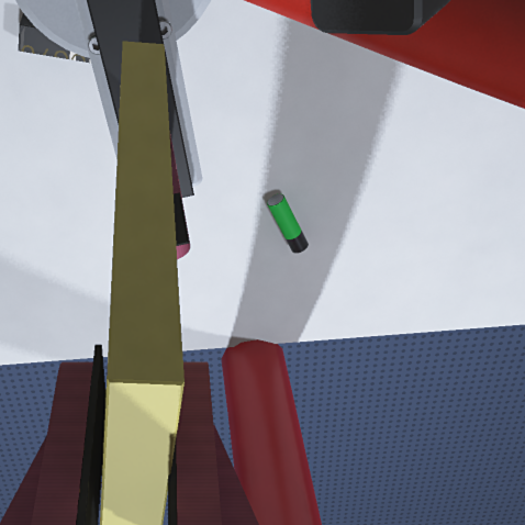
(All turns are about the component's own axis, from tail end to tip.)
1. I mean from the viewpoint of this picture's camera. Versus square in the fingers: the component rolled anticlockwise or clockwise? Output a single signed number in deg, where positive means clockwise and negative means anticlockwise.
+5
